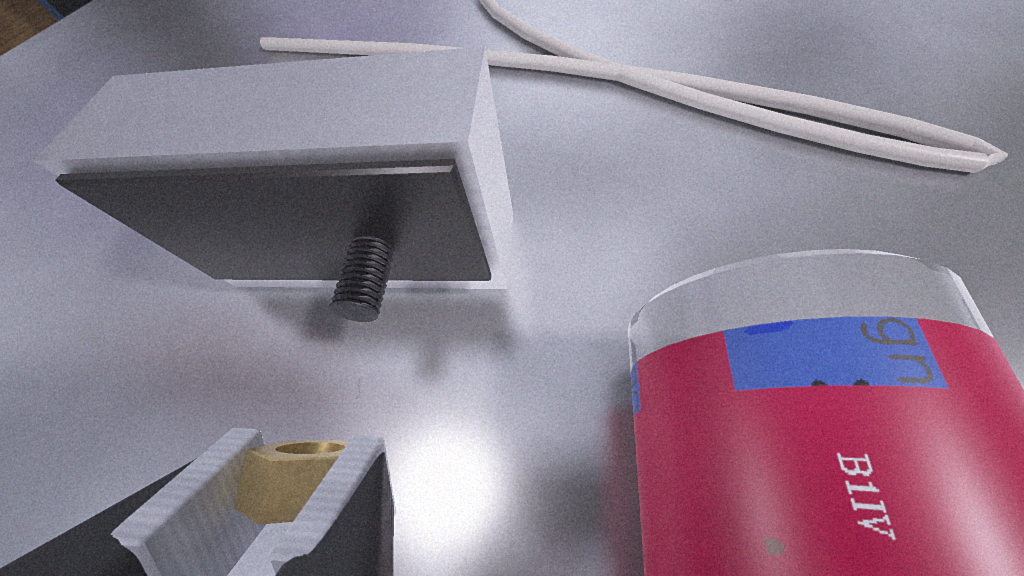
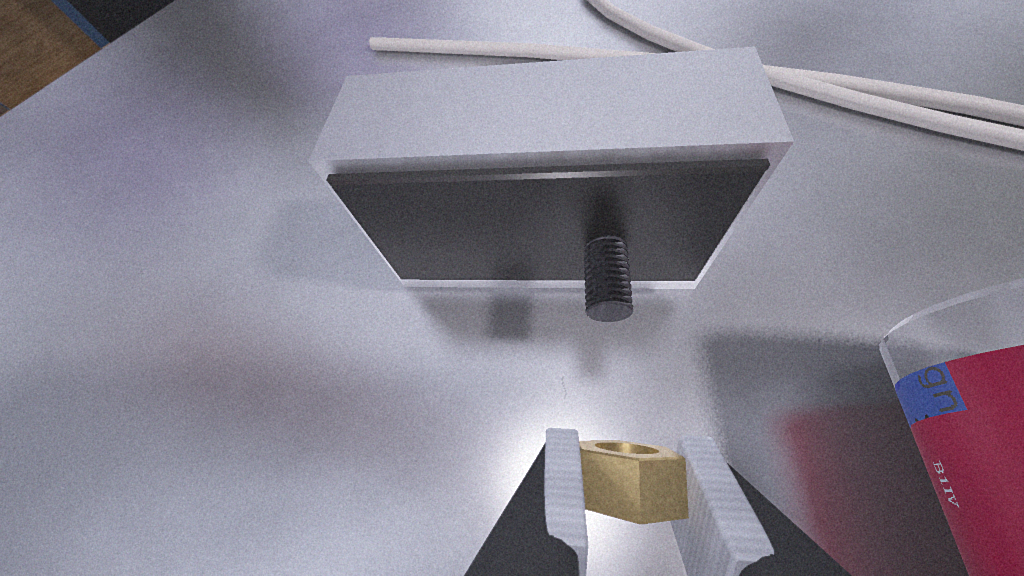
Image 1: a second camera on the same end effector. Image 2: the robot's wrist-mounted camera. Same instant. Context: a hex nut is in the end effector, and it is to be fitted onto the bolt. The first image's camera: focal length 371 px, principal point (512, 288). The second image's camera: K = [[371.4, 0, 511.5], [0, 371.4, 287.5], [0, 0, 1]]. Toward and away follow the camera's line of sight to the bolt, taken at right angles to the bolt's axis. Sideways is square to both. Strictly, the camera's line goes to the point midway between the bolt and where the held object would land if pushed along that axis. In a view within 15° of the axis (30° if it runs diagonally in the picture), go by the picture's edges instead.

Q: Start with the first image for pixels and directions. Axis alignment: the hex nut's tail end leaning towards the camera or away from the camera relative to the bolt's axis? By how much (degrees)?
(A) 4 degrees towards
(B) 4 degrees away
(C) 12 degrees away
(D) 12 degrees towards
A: C

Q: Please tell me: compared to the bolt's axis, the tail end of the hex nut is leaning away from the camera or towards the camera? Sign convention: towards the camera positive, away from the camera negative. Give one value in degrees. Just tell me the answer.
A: -12

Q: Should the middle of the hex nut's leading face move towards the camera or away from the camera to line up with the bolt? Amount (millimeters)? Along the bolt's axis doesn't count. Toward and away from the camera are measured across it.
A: Away, 3 mm

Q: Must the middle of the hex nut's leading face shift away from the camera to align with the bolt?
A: Yes

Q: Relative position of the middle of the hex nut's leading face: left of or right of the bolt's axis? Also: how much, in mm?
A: 0 mm
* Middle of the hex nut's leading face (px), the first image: (311, 447)
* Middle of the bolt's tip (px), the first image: (353, 313)
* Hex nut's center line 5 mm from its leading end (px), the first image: (305, 480)
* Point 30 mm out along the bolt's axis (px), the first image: (306, 474)
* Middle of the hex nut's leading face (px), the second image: (626, 447)
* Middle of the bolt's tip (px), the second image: (609, 313)
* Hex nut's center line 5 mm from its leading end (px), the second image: (626, 480)
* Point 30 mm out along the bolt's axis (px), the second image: (618, 474)
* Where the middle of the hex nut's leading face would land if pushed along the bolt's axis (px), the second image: (616, 308)
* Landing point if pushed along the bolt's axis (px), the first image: (352, 308)

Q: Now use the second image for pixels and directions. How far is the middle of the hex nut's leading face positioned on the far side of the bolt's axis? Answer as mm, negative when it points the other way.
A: -2

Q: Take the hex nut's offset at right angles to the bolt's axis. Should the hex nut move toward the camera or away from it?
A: away
